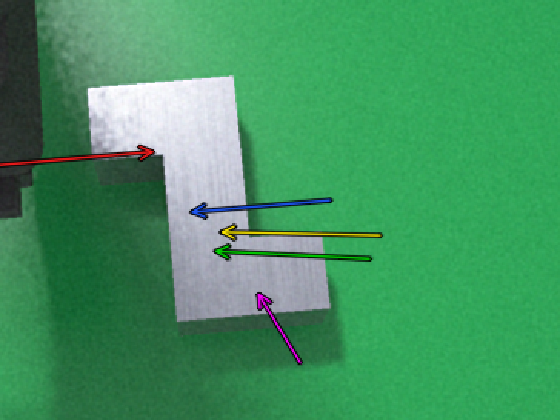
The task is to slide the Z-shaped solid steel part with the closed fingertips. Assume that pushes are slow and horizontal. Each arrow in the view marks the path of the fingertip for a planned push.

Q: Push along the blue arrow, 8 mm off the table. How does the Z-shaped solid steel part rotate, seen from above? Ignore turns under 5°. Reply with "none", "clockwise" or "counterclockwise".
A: none
